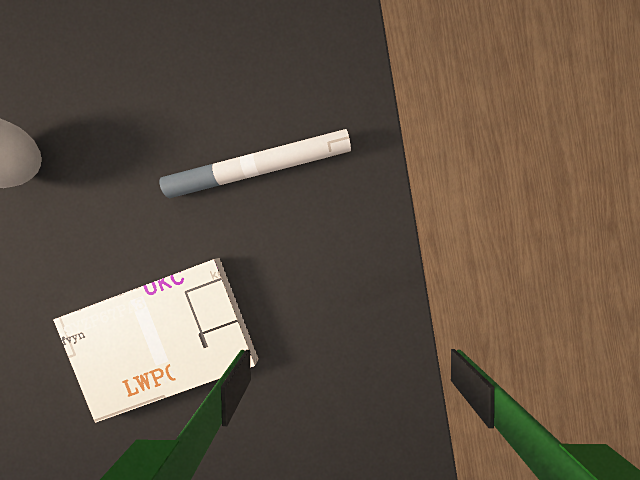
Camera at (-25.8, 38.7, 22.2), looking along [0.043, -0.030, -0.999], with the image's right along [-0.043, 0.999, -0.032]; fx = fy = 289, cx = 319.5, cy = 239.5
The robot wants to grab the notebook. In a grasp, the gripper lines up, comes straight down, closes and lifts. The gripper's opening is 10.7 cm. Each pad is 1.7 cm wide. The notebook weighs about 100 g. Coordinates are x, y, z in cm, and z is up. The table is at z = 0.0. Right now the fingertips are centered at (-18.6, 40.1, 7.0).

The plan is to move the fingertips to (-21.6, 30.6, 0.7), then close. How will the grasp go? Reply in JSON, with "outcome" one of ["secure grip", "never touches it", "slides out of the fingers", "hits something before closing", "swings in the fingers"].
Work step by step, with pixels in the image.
Open fingertips: (151, 279) and (290, 278)
Their height above the table: 0.7 cm
Way in: a finger hits the notebook at (145, 291).
Answer: {"outcome": "hits something before closing"}

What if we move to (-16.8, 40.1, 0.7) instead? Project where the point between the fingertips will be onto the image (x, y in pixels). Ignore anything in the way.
(342, 347)
